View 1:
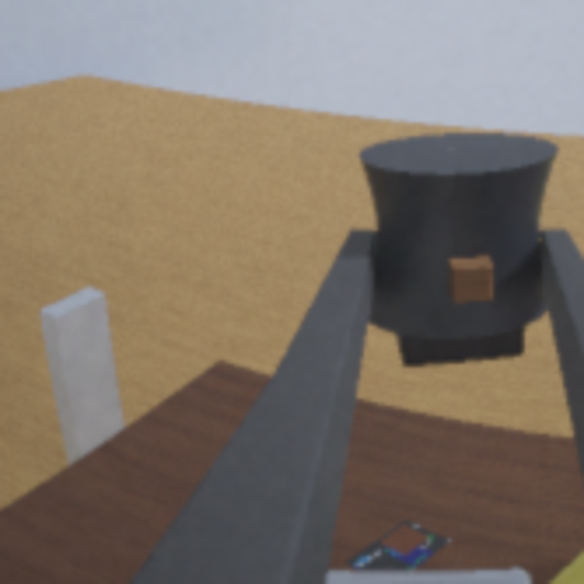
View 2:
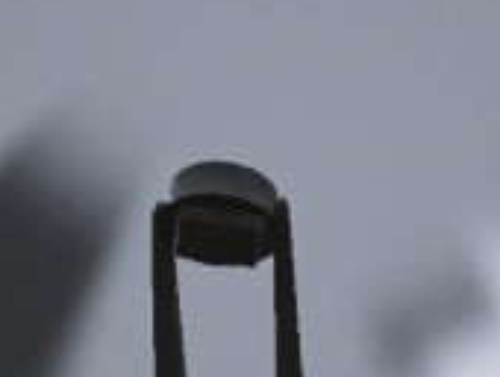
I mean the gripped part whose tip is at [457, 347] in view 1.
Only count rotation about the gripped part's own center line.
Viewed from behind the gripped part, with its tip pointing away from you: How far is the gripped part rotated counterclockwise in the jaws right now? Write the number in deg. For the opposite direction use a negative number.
10

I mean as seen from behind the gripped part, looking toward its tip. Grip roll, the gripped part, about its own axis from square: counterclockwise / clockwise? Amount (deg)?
10 degrees counterclockwise
